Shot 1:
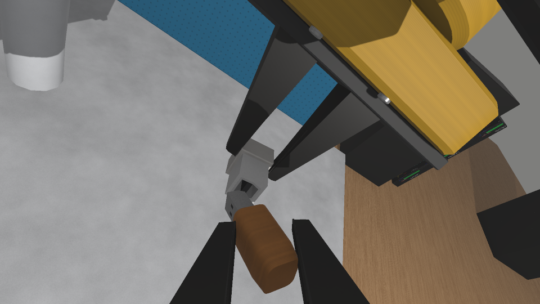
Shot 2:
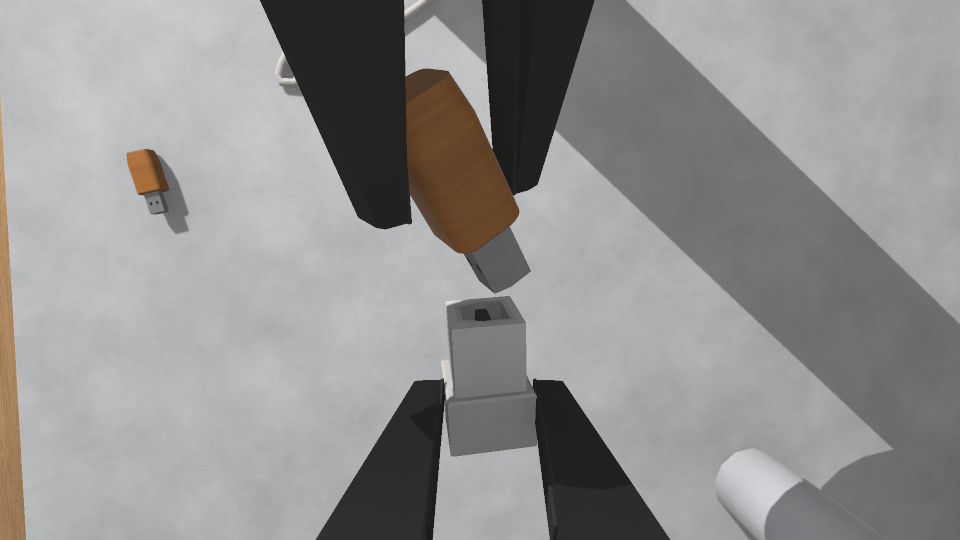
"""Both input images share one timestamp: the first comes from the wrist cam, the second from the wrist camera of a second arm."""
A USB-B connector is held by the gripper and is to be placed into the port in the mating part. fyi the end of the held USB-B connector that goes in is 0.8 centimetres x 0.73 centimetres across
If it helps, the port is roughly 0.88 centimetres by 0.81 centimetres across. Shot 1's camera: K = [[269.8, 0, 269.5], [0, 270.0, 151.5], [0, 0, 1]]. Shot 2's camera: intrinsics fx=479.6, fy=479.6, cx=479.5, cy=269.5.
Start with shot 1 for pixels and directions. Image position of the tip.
(234, 198)
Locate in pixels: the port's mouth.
(245, 190)
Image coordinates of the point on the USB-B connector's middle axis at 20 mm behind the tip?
(257, 236)
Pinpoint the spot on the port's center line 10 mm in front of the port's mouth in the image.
(243, 209)
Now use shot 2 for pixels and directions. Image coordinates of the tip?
(503, 275)
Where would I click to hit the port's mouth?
(483, 311)
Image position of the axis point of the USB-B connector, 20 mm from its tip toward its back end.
(454, 183)
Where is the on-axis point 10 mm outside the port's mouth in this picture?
(481, 257)
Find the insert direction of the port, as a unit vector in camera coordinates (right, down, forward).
[0.03, 0.95, 0.30]
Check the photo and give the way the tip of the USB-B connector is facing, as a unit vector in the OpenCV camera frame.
[0.40, 0.71, 0.58]
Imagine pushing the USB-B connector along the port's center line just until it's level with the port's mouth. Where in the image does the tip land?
(503, 308)
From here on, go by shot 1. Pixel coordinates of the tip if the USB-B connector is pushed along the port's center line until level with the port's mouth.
(236, 186)
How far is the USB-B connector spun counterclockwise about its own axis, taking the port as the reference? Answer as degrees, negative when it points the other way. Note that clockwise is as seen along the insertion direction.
+18
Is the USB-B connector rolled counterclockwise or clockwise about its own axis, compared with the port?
Counterclockwise
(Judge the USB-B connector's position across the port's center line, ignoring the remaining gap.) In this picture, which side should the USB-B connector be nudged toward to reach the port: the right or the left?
It should be nudged toward the right.
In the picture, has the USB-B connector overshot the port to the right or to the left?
It has overshot to the left.
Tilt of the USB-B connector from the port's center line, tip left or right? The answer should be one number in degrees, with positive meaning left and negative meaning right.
+29
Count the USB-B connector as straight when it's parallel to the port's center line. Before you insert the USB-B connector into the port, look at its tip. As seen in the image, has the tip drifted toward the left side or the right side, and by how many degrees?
The left side, 29 degrees
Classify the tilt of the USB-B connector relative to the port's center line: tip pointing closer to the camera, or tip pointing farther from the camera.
Farther
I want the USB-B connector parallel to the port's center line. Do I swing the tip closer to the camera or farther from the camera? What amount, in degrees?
8° closer
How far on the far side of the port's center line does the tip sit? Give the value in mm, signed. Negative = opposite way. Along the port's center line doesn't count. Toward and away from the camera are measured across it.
-1.0
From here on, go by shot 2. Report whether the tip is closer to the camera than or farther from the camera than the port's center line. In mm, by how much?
1.0 mm farther
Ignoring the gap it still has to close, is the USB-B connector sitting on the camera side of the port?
No
